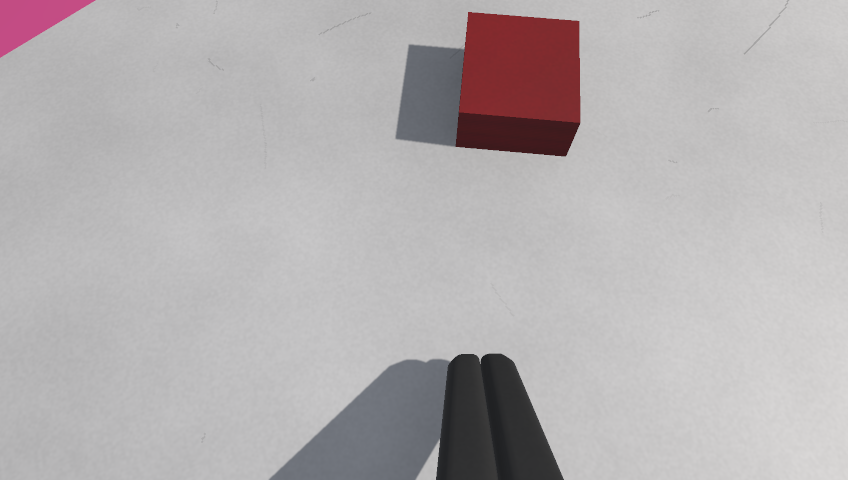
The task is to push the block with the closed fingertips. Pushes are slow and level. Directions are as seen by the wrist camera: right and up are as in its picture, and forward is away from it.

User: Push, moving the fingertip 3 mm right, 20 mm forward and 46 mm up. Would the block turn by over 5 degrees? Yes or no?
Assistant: Yes

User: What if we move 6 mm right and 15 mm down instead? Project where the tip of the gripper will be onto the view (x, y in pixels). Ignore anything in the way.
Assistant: (519, 459)
